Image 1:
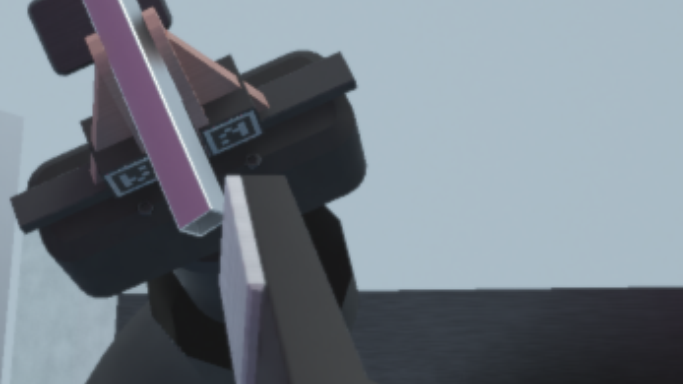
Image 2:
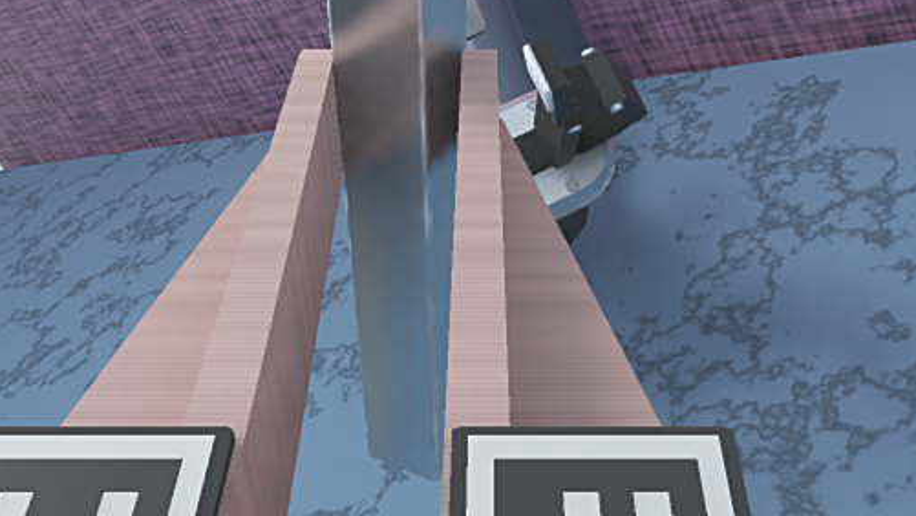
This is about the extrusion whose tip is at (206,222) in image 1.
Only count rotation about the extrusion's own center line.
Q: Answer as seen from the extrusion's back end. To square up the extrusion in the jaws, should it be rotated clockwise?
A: no
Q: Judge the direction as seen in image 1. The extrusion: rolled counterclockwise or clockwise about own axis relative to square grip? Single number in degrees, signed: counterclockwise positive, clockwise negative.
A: 22
